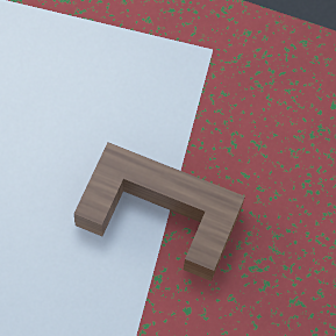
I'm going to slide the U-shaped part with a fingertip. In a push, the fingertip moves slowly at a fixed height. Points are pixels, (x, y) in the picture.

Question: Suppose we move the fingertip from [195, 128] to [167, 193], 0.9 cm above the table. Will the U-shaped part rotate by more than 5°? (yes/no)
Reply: no
